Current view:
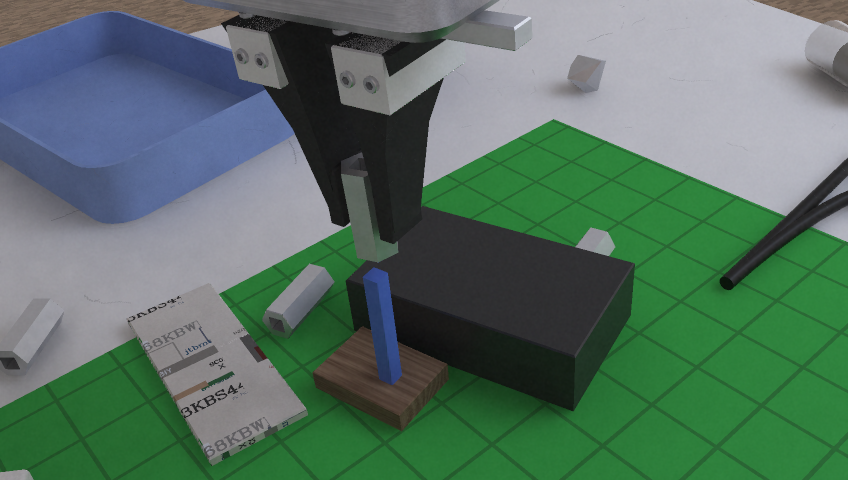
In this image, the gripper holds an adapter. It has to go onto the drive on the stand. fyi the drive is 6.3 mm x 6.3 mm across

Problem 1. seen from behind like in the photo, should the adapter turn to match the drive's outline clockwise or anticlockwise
clockwise

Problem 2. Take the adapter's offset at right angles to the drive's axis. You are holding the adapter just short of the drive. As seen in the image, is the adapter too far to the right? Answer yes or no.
Yes

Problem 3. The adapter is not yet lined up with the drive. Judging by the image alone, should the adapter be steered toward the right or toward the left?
Toward the left

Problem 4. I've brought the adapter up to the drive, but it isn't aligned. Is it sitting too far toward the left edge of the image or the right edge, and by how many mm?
The right edge, 2 mm

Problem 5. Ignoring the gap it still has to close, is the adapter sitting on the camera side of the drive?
No

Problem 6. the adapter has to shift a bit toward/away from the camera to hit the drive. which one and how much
toward, 2 mm
